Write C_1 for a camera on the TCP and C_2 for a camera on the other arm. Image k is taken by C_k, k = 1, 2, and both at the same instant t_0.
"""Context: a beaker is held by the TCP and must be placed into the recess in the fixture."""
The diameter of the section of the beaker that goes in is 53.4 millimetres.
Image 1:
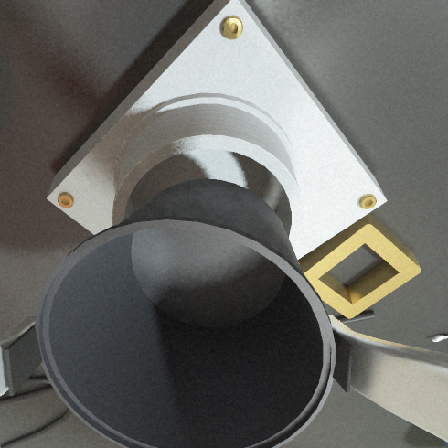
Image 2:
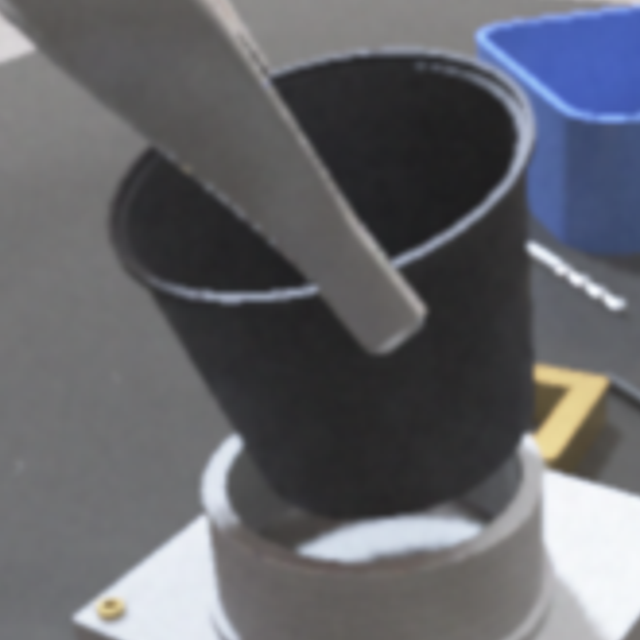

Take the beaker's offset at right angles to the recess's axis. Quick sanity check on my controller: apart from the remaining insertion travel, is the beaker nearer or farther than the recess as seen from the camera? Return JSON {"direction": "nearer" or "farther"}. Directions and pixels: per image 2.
{"direction": "farther"}
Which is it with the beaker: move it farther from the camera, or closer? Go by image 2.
Move it closer to the camera, 0.8 mm.
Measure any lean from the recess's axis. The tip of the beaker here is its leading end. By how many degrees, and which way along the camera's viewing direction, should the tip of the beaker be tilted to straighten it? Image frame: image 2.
11° toward the camera
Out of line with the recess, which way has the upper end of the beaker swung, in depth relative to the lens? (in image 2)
Toward the lens
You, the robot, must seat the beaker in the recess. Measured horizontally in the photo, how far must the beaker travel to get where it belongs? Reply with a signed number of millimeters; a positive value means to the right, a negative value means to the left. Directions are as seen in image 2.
-4.3 mm
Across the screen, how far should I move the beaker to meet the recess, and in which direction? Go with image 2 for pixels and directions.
4.3 mm to the left
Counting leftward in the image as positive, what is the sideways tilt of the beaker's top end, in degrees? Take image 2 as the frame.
10°
